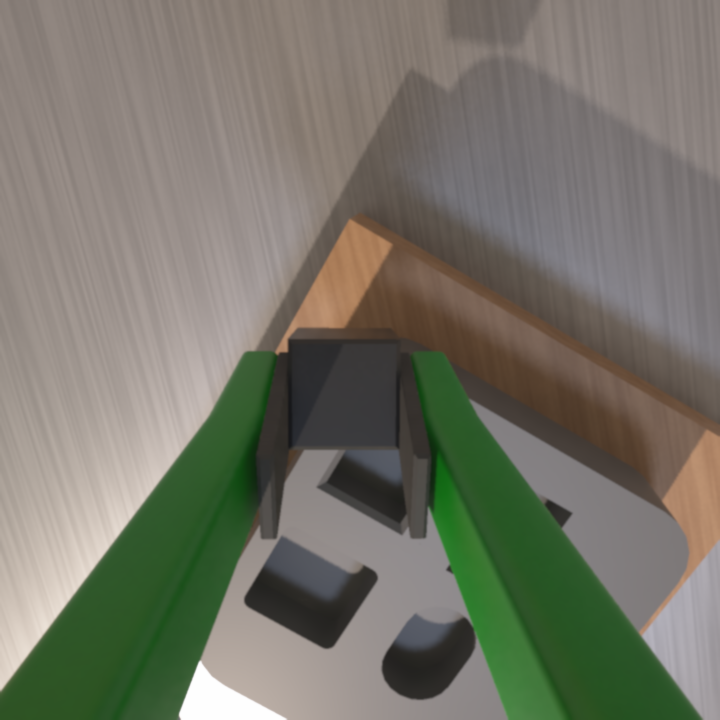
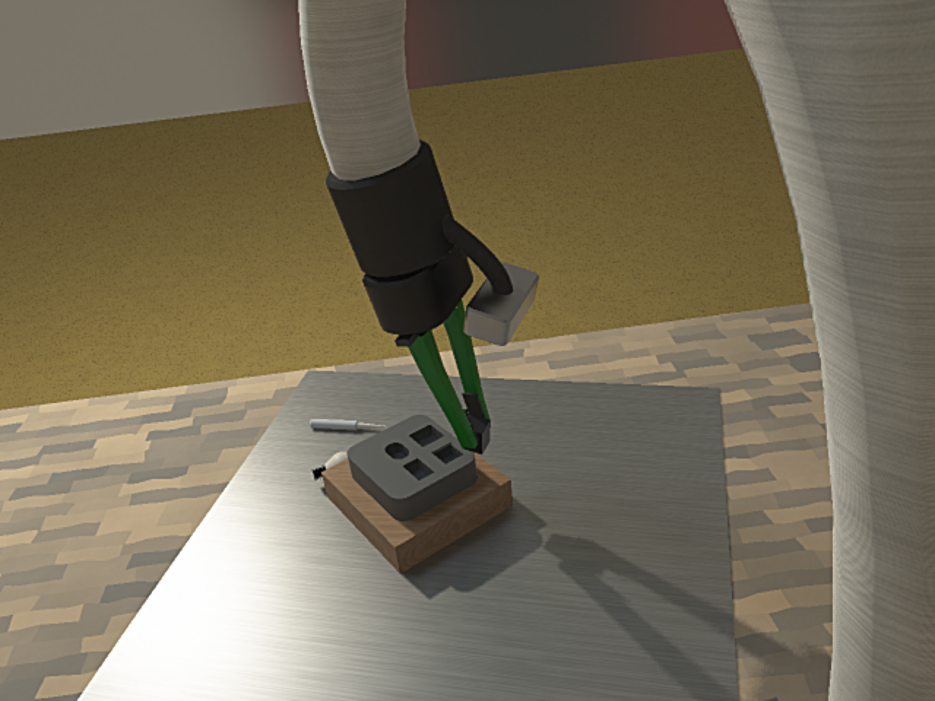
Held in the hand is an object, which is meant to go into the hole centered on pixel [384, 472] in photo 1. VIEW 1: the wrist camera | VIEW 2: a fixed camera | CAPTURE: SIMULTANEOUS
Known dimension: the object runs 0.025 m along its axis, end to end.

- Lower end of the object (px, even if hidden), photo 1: (344, 373)
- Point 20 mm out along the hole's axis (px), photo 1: (379, 516)
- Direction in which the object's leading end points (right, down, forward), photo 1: [-0.03, -0.12, 0.99]
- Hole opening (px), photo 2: (448, 452)
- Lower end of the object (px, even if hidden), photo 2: (476, 445)
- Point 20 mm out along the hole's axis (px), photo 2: (445, 433)
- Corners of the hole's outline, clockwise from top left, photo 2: (433, 452), (450, 443), (463, 453), (445, 462)
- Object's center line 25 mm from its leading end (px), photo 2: (476, 423)
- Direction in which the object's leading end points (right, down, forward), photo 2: [0.02, 0.77, 0.64]
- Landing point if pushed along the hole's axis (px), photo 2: (477, 452)
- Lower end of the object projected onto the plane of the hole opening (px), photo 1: (348, 363)
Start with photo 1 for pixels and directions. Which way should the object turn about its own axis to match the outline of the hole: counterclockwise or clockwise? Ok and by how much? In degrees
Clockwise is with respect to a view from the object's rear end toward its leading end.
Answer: Clockwise, 30°
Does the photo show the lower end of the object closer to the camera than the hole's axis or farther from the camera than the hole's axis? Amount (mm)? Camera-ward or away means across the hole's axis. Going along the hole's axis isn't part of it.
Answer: Closer, 21.1 mm
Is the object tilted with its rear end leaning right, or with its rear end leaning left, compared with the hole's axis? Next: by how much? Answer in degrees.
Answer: Right, 4°
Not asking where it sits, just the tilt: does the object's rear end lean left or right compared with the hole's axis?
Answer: Right
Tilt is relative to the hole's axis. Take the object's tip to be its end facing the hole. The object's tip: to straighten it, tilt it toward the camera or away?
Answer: Toward, by 9°.
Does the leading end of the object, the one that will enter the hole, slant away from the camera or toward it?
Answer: away
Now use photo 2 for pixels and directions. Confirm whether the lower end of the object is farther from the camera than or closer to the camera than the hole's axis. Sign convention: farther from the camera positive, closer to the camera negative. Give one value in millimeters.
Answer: -4.4
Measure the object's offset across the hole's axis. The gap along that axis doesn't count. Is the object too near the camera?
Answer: Yes
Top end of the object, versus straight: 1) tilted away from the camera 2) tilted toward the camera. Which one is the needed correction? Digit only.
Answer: 1
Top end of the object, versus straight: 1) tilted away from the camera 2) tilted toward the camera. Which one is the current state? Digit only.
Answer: 2
